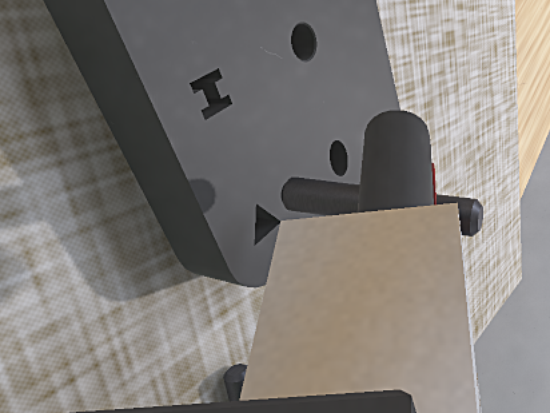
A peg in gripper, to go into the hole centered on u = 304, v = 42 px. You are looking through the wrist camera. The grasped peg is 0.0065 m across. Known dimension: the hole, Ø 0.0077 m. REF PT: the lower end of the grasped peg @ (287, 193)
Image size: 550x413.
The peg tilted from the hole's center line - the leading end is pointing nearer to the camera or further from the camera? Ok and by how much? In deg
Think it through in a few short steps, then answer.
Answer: If it were straight, the peg would be seen about 48° from end-on
It's seen about 59° from end-on
Its rear end leans 59 - 48 = 11° further from the camera, so its leading end points nearer to the camera
Answer: 11° nearer
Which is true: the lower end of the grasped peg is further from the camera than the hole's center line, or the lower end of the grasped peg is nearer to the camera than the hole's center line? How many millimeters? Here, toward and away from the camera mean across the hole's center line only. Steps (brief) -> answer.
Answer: Leading end at (287, 193), hole at (304, 42)
Gap along the axis ≈ 9.7 mm
Pushed straight in, it lands at (250, 188)
Its miss has a component of 53.9 px nearer to the camera
Scale that way ≈ 3.4 px/mm
Offset = 53.9 / 3.4 = 15.9 mm
Answer: 15.9 mm nearer
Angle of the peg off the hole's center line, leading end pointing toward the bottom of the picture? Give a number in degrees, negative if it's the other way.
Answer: -2
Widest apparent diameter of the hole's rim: 37 px
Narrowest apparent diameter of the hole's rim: 23 px
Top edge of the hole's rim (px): (304, 23)
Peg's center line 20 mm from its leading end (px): (384, 205)
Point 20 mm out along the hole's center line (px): (381, 37)
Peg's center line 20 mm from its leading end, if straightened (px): (374, 204)
